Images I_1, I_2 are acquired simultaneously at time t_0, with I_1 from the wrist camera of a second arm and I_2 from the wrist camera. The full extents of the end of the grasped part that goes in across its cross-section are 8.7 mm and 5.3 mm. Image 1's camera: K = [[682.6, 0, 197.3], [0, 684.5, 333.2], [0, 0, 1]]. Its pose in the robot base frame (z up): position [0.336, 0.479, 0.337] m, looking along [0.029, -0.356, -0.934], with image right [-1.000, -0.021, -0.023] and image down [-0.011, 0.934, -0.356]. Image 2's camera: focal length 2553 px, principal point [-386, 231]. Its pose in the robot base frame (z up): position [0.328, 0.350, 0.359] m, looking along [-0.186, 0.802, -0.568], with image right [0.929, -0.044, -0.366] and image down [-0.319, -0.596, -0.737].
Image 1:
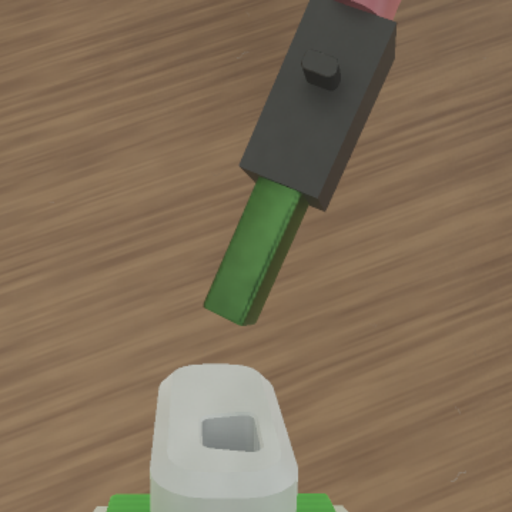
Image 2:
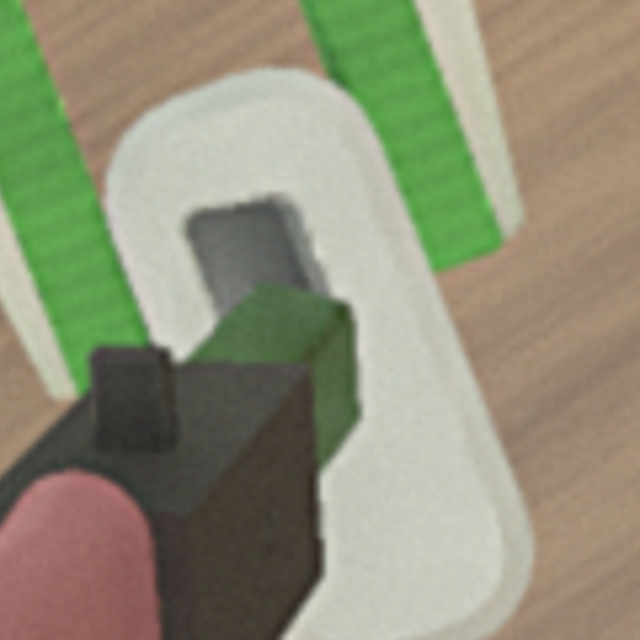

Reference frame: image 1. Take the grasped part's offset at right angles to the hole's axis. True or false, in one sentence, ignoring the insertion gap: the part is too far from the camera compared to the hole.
True, it is too far from the camera.
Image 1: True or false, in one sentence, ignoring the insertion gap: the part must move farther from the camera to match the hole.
False, it must not move farther from the camera.
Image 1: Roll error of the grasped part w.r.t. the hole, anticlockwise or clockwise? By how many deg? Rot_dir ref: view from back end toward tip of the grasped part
Clockwise, 19°
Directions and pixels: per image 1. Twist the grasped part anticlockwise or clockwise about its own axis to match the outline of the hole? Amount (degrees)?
Anticlockwise, 19°
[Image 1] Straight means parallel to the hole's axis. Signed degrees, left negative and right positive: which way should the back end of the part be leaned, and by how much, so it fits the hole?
-23°
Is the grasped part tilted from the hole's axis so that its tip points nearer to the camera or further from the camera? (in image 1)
Nearer
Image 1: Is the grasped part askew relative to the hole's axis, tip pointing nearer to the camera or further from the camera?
Nearer
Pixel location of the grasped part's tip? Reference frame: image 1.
[228, 316]
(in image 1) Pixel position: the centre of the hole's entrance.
[229, 430]
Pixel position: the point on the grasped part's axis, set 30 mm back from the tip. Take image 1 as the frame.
[341, 60]
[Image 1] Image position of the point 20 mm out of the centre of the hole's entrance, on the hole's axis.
[232, 254]
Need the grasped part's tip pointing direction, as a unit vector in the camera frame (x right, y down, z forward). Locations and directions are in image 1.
[-0.40, 0.91, 0.14]
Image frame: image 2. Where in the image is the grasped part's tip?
[309, 361]
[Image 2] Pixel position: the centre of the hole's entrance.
[263, 277]
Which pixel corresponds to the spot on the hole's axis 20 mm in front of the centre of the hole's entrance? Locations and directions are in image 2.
[286, 288]
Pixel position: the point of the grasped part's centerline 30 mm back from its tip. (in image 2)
[118, 590]
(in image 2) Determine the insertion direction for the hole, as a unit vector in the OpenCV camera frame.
[0.19, -0.01, 0.98]
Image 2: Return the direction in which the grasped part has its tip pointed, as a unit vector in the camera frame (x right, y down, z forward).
[0.49, -0.28, 0.83]
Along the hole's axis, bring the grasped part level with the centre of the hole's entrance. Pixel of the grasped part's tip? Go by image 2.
[293, 348]
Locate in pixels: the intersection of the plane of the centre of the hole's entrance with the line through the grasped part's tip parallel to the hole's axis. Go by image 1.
[227, 414]
